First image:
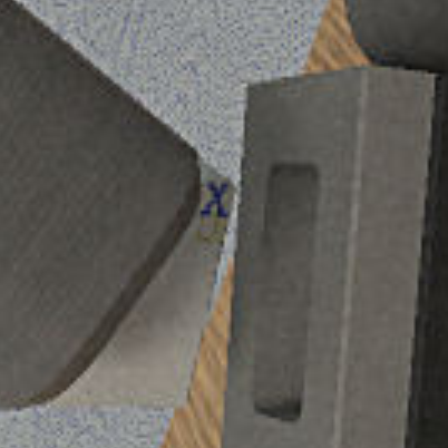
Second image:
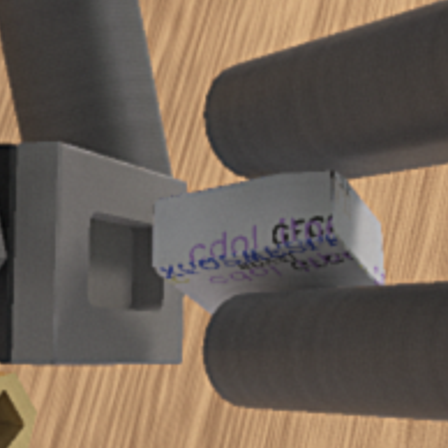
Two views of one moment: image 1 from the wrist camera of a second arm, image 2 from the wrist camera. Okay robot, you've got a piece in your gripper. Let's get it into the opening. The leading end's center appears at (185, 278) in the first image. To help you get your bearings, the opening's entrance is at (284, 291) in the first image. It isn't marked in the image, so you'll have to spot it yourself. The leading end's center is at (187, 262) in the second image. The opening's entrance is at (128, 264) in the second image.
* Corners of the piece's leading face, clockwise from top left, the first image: (183, 145), (239, 184), (187, 411), (135, 364)
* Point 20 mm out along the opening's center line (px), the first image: (34, 272)
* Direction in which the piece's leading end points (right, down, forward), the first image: [0.80, 0.00, 0.60]
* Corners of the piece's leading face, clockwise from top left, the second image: (153, 197), (218, 255), (219, 322), (152, 271)
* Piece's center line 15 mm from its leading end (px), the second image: (300, 240)
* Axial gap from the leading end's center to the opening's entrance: 8 mm
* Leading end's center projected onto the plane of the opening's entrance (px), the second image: (127, 262)
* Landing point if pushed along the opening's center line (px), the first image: (285, 286)
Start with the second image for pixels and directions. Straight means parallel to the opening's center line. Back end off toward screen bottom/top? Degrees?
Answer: Toward screen top, 11°
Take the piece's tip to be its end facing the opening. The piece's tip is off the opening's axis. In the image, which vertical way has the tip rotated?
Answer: Down
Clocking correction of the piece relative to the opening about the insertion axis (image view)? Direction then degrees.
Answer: CCW 18 deg
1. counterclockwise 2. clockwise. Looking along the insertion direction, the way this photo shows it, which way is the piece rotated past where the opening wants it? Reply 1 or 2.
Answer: 2
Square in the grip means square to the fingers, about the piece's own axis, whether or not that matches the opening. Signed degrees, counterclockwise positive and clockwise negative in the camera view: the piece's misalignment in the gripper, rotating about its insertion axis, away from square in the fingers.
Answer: -18°
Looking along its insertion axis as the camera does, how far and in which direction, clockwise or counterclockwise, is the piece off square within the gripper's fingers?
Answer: It's 18° clockwise off square in the fingers.
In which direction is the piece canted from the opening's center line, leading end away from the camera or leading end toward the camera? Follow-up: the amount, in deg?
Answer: 1° toward
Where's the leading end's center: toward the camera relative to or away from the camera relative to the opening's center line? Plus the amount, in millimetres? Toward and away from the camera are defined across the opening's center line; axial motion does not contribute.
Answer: 0 mm
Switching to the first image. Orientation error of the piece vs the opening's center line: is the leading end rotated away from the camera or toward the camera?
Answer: Away
